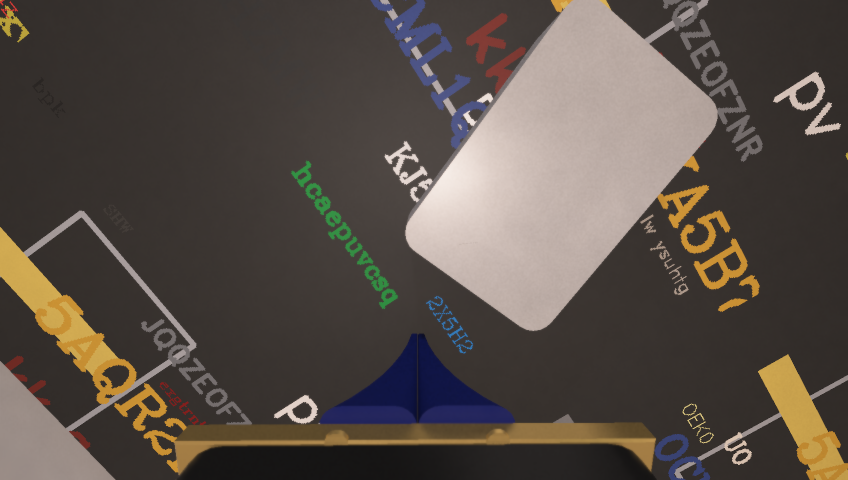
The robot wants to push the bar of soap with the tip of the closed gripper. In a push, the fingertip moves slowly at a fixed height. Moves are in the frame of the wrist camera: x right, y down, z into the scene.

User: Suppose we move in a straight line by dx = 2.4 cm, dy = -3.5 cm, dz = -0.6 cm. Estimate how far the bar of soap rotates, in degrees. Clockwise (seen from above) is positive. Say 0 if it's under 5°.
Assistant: 0

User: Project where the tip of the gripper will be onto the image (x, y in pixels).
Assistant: (480, 253)

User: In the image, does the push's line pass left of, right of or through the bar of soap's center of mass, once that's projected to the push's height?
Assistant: Through it
